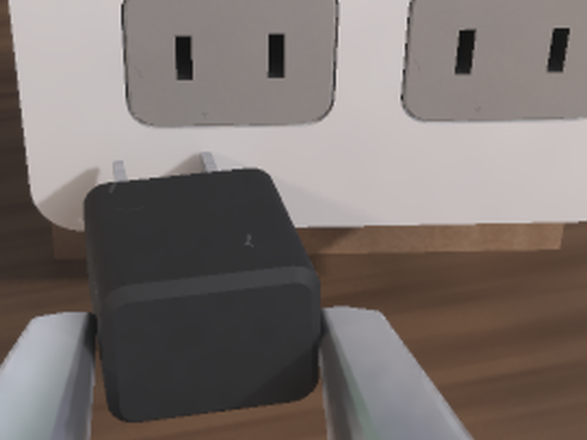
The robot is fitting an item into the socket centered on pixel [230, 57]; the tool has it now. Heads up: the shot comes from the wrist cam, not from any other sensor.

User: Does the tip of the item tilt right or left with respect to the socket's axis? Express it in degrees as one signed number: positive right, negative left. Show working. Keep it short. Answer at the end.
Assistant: Tip at [162, 174]
30 mm back along its center line: [196, 288]
If it were straight, that would be at [158, 317]
The difference has a component of 38.4 px right
At about 8.15 px/mm, that's 38.4 / 8.15 = 4.7 mm
Its back end leans asin(4.7 / 30) = 9° that way, so its tip points left
=> -9
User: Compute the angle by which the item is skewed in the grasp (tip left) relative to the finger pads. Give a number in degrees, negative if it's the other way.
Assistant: +9
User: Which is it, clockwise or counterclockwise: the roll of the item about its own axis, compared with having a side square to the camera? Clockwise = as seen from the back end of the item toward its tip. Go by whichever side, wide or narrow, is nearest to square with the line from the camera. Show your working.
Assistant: Across its tip, its midline runs from [113, 179] to [210, 169]
Square to the camera, that would run from [115, 188] to [209, 160]
So it's rolled about 12° clockwise
=> Clockwise
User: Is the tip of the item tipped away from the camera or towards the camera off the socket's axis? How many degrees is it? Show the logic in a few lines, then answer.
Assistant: If it were straight, the item would be seen about 36° from end-on
It's seen about 29° from end-on
Its back end leans 36 - 29 = 7° towards the camera, so its tip points away from the camera
=> 7 deg away
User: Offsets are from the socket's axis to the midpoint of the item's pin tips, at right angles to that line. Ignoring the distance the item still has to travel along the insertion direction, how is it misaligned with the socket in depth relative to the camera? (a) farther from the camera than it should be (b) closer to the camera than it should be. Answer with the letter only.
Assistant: a
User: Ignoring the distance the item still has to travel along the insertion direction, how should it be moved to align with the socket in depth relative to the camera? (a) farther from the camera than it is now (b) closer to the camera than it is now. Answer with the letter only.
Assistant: b
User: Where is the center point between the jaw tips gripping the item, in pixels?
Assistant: [206, 319]
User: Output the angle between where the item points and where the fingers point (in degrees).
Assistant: 16
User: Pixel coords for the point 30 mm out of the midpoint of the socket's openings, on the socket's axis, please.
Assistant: [238, 187]
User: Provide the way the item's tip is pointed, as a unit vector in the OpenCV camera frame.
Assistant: [-0.16, -0.41, 0.90]
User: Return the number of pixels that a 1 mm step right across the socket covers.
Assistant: 7.3
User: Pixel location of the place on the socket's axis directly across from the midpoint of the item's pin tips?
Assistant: [230, 63]
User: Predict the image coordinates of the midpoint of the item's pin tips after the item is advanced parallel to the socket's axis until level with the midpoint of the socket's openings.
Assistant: [162, 168]
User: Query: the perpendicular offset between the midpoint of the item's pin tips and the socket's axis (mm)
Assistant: 20.9
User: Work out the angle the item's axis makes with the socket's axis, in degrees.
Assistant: 12
